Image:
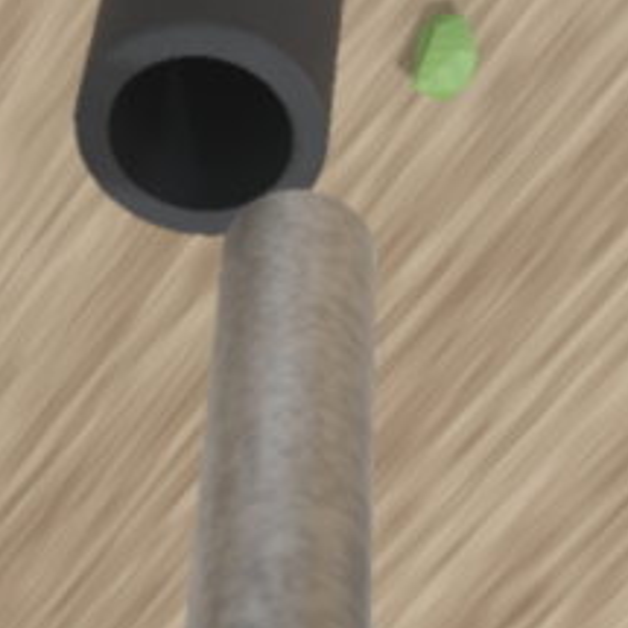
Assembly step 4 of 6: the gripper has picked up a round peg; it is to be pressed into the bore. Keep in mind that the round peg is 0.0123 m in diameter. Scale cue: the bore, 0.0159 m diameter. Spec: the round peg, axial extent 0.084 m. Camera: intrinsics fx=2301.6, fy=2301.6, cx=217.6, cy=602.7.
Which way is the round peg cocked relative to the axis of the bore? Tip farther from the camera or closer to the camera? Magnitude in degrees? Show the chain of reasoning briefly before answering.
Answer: If it were straight, the round peg would be seen about 38° from end-on
It's seen about 34° from end-on
Its tail end leans 38 - 34 = 4° closer to the camera, so its tip points farther from the camera
Answer: Farther, 4°

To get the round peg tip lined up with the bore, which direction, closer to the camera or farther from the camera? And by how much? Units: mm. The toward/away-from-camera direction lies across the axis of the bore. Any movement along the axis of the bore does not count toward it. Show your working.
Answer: Tip at (298,255), bore at (200,135)
Gap along the axis ≈ 15.6 mm
Pushed straight in, it lands at (312,140)
Its miss has a component of 12.0 px closer to the camera
Scale that way ≈ 9.85 px/mm
Offset = 12.0 / 9.85 = 1.2 mm
Answer: Farther, 1.2 mm

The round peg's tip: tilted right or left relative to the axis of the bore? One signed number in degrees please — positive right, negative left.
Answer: -2

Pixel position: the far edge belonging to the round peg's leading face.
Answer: (288,318)

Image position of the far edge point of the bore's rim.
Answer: (191,210)

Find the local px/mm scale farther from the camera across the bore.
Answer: 9.8

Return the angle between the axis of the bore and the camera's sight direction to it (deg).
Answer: 36°

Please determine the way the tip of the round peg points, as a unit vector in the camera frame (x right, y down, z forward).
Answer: [0.06, -0.67, 0.74]

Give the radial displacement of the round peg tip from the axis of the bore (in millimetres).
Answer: 9.5 mm
